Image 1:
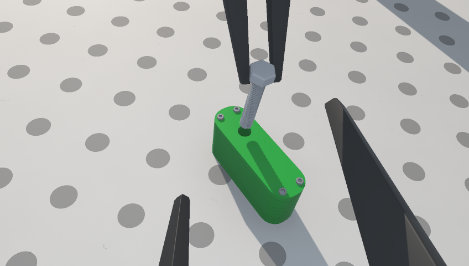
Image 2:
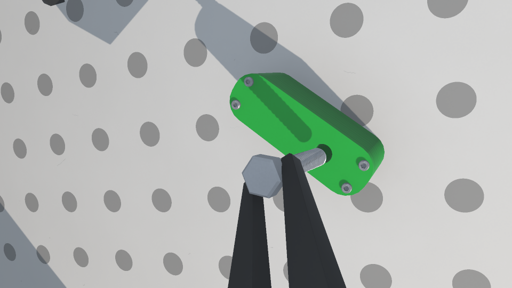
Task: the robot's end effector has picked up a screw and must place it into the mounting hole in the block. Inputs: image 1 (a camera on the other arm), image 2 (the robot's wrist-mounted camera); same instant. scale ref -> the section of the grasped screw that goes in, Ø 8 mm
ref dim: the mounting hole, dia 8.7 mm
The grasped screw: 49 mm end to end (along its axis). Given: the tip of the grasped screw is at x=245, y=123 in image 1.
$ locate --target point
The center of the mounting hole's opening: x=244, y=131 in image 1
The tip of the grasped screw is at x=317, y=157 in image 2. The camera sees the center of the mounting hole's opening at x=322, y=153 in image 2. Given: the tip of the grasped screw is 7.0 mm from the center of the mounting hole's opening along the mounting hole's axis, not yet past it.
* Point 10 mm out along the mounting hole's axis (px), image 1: x=246, y=120
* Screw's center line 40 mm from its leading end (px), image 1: x=259, y=80
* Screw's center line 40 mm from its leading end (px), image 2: x=273, y=172
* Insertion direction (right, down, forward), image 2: [0.43, -0.17, 0.89]
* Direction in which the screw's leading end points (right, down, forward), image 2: [0.51, -0.10, 0.86]
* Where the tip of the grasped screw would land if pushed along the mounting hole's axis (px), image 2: x=322, y=153
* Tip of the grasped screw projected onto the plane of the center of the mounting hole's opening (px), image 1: x=244, y=131

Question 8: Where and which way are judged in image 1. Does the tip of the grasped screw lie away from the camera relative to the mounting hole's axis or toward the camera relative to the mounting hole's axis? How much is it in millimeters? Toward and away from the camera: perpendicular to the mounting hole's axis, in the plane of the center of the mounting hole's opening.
Away, 0.1 mm

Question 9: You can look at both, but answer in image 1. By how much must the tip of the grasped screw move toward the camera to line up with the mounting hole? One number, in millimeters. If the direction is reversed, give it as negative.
0.1

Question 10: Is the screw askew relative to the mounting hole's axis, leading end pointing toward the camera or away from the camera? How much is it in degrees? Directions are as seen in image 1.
Away, 5°

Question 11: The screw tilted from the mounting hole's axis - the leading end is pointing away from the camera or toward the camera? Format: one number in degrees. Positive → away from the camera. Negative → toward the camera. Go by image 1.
5

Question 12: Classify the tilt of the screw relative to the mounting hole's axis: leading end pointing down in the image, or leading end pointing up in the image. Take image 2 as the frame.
Down
